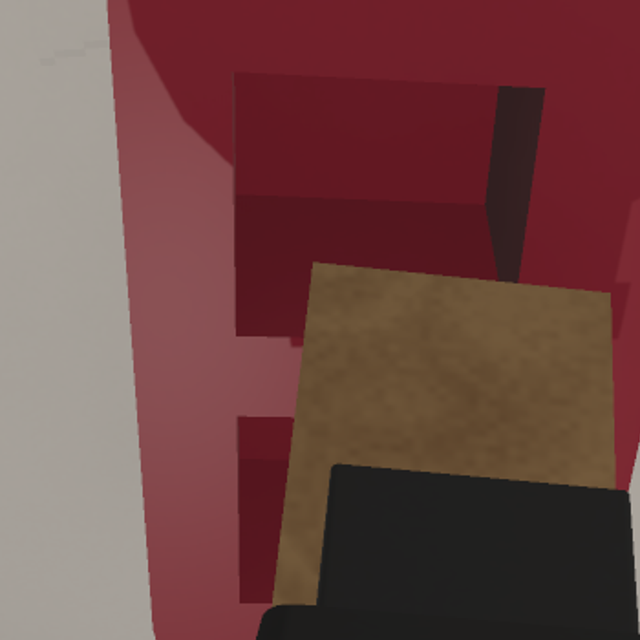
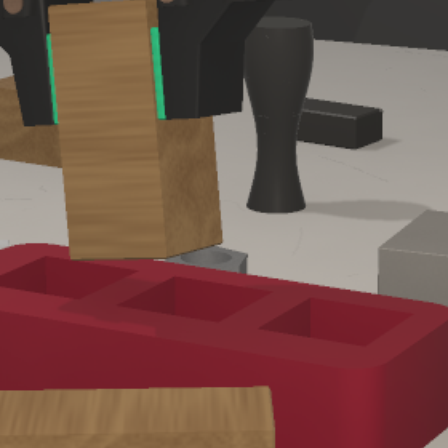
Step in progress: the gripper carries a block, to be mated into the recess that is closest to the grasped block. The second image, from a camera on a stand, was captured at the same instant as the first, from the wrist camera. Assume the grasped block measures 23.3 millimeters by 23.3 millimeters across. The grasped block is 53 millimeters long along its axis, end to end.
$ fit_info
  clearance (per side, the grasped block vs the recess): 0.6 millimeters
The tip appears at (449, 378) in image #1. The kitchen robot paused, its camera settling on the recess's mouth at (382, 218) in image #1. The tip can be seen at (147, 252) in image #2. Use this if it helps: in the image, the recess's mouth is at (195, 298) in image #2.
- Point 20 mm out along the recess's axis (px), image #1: (397, 365)
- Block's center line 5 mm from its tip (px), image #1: (447, 423)
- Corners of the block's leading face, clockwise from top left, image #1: (319, 263), (604, 292), (561, 478), (313, 454)
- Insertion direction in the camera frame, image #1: [-0.10, -0.75, 0.65]
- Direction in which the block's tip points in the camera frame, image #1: [0.02, -0.84, 0.54]
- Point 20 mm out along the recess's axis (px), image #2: (195, 208)
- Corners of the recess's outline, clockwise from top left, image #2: (115, 305), (174, 276), (273, 291), (218, 322)
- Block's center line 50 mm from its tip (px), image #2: (127, 16)
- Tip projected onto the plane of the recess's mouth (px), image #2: (148, 299)
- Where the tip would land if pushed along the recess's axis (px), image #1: (439, 304)

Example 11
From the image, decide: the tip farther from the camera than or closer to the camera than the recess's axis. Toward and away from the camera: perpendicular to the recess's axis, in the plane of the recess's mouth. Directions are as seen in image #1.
Farther

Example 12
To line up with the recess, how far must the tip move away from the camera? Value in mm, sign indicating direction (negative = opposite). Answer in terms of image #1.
-9

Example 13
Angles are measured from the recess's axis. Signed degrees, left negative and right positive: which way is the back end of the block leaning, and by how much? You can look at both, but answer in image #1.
-8°

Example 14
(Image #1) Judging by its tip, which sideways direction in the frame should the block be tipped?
Left

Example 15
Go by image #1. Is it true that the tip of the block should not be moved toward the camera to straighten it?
Yes

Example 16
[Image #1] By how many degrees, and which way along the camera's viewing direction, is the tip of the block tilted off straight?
8° toward the camera

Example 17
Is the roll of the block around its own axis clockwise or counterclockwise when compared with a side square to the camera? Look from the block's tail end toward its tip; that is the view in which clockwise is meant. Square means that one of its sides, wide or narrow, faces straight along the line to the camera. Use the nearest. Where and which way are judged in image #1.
Clockwise

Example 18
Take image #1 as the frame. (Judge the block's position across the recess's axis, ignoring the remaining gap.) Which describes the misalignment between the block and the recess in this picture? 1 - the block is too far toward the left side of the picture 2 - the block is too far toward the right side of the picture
2

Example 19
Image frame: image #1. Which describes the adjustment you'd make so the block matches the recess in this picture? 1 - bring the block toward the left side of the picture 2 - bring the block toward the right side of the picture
1

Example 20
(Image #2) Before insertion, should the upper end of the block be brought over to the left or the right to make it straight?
right

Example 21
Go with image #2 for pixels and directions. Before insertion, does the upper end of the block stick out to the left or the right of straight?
left
